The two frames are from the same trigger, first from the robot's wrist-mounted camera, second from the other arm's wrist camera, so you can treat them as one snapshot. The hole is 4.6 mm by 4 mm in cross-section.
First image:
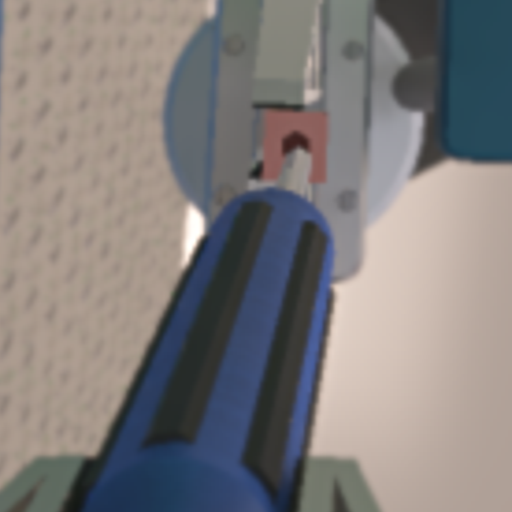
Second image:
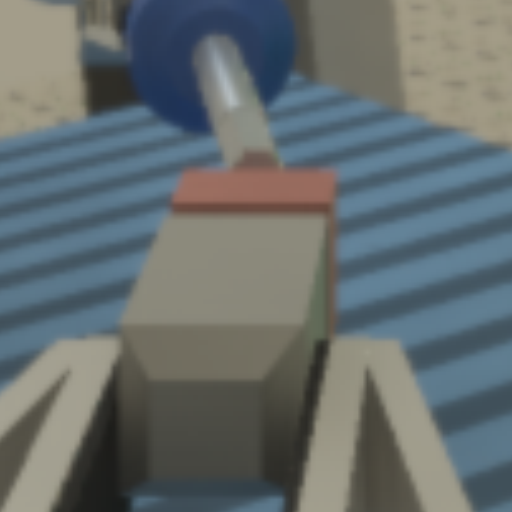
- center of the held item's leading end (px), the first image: (298, 161)
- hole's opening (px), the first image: (295, 146)
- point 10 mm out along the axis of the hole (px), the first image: (294, 149)
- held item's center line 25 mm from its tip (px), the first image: (280, 220)
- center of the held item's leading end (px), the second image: (257, 172)
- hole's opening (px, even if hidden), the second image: (261, 241)
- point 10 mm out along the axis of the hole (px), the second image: (278, 182)
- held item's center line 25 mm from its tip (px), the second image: (224, 81)
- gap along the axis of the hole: 10 mm
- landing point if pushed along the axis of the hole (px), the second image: (237, 231)
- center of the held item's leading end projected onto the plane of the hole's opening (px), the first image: (299, 157)
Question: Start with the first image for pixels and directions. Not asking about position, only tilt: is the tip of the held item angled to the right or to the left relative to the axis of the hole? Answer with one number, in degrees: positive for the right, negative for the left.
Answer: 4
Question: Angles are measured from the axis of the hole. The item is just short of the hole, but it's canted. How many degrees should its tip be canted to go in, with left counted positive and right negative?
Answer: +4°
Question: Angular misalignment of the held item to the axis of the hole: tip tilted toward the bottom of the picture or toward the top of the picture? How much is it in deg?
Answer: up, 13 degrees
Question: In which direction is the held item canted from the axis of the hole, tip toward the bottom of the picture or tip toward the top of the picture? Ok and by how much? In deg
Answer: up, 13 degrees
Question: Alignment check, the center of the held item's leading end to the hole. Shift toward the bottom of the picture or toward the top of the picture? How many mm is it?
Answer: up, 1 mm
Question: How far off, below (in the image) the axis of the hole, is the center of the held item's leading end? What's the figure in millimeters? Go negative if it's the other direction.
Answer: 1
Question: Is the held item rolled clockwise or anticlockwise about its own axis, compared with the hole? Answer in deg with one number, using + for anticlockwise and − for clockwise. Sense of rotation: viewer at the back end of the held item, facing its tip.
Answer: 2
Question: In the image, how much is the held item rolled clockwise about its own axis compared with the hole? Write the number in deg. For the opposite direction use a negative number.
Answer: -2
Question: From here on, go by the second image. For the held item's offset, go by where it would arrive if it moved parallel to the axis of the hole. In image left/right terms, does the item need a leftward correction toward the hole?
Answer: No
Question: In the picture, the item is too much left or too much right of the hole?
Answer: Too much left
